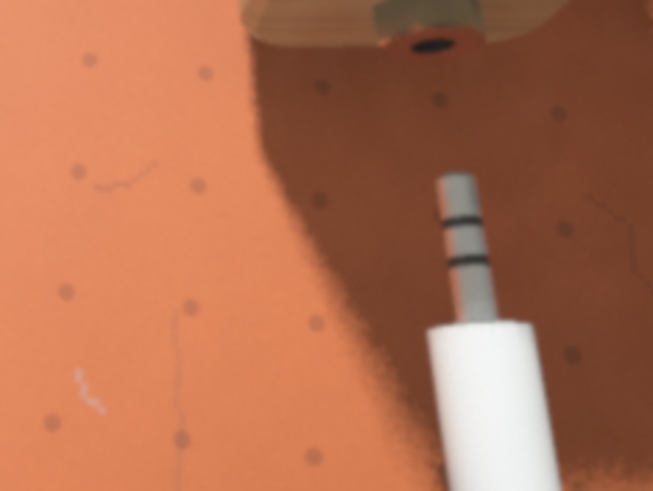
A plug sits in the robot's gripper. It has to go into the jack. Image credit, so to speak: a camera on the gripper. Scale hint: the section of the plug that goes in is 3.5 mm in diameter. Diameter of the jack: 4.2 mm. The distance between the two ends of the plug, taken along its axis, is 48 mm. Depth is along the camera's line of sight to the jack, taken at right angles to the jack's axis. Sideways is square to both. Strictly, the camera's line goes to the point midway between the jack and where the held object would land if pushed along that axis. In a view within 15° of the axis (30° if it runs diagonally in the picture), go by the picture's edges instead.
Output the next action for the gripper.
Shift the plug 2.1 mm toward the viewer. Then slide it straight in.
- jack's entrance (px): x=432, y=45
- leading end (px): x=454, y=174
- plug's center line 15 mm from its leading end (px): x=480, y=340
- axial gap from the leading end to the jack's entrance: 12.1 mm
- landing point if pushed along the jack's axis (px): x=434, y=52
